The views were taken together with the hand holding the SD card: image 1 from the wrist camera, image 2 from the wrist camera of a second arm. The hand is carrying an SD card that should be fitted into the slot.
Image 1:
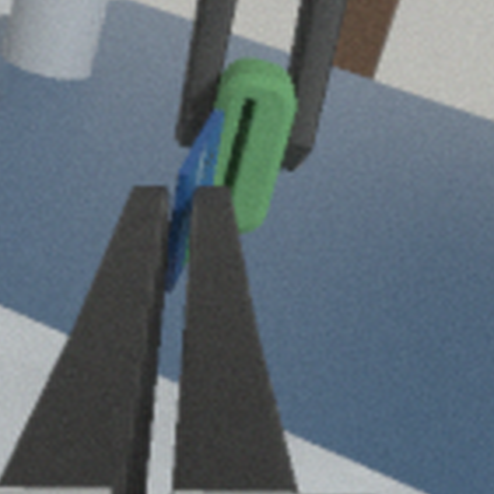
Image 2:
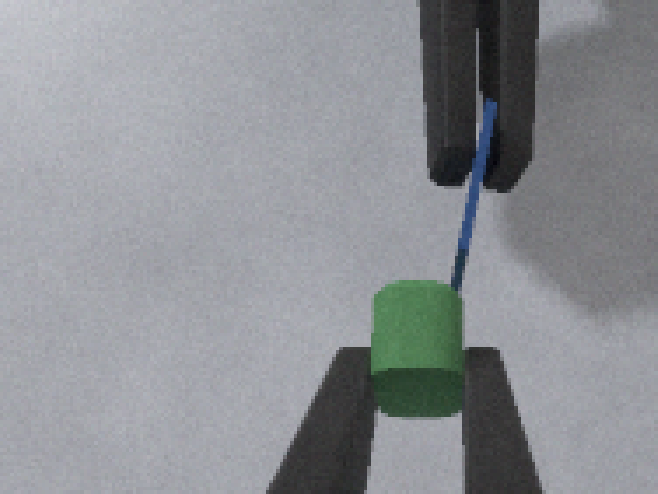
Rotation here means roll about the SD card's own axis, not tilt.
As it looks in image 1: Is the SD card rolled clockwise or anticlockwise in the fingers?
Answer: Clockwise
